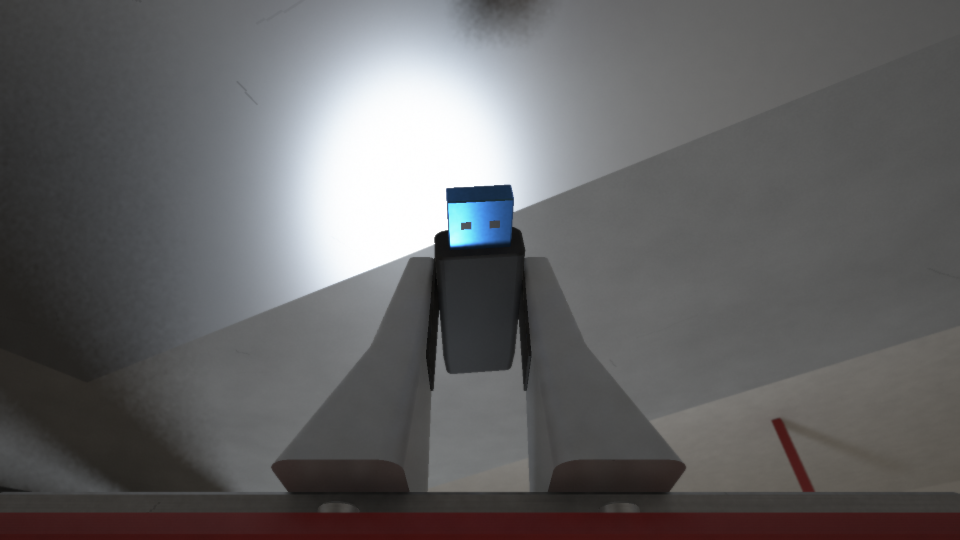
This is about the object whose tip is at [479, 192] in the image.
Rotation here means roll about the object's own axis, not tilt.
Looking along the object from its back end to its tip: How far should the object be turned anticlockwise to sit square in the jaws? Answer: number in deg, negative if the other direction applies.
+5
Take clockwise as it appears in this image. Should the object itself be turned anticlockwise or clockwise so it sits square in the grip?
clockwise
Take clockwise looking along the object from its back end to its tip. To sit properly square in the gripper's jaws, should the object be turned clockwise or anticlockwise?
anticlockwise
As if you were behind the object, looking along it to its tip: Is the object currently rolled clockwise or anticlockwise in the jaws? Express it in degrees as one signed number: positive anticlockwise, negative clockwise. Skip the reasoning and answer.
-5
